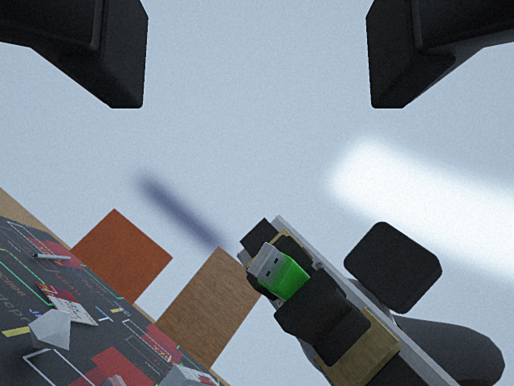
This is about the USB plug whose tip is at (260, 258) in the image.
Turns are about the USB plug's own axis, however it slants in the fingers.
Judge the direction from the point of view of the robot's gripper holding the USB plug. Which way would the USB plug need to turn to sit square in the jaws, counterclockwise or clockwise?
Counterclockwise
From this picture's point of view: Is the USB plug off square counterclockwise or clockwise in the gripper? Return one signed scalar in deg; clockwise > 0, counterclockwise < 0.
-16.5
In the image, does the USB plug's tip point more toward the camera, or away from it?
Toward
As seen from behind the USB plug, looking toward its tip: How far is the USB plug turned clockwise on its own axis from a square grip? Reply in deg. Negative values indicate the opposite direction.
+16.5
